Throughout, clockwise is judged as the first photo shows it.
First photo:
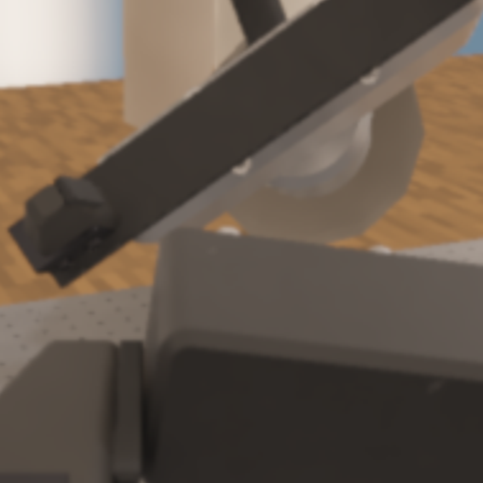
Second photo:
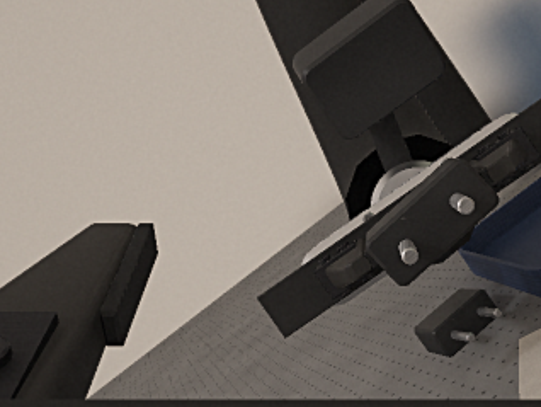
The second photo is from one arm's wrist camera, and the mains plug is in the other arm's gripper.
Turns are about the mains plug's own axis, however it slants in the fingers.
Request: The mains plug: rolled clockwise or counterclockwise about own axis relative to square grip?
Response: clockwise

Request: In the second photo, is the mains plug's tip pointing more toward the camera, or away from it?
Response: toward

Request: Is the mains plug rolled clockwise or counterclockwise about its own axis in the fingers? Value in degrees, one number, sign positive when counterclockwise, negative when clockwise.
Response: -8
